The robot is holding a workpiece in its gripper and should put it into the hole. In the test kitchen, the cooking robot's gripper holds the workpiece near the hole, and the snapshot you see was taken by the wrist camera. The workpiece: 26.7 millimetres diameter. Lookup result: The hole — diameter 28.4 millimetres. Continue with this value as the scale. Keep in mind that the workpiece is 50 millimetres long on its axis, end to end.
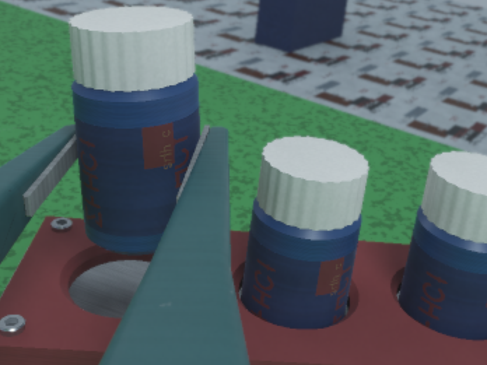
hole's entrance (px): (129, 275)
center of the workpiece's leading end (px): (145, 228)
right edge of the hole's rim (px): (187, 275)
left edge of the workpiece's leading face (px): (95, 232)
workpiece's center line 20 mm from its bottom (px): (140, 149)
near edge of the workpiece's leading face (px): (143, 254)
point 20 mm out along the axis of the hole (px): (134, 202)
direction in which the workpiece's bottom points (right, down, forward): [-0.01, 0.95, 0.31]
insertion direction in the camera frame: [-0.14, 0.94, 0.30]
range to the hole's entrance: 17.7 cm
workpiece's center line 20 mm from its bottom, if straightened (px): (151, 149)
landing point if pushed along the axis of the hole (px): (141, 286)
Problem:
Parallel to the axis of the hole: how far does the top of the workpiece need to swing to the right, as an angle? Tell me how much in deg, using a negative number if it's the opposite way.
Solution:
7
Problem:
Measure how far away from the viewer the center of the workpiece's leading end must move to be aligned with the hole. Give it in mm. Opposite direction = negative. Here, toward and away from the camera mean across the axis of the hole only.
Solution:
4.5
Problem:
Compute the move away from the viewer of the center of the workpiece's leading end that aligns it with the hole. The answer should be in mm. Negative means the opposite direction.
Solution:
4.5
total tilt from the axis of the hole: 7°
